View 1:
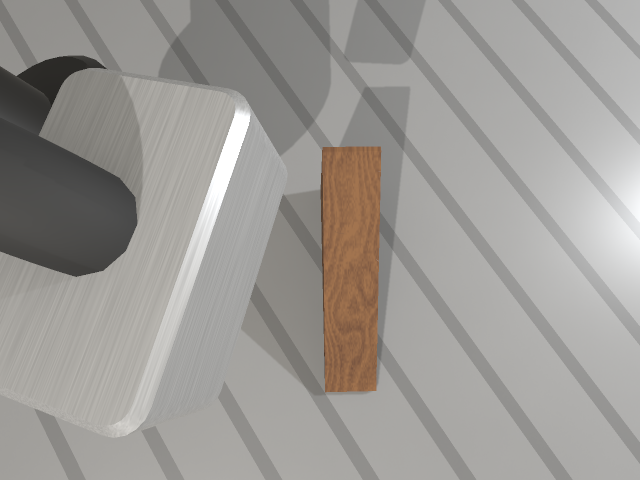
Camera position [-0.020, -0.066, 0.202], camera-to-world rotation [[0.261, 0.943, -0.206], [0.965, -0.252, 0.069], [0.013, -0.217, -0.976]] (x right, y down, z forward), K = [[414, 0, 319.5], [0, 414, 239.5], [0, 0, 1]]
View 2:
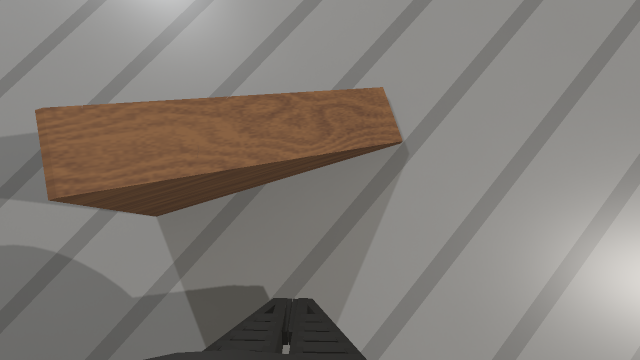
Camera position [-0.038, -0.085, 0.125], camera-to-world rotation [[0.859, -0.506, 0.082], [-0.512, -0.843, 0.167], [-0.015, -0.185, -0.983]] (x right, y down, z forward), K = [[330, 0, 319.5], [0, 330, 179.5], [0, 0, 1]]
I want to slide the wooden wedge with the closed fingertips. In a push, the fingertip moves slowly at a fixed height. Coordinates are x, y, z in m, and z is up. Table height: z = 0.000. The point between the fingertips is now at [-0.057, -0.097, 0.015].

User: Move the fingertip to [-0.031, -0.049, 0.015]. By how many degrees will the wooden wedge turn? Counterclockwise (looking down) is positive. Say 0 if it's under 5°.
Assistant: 18
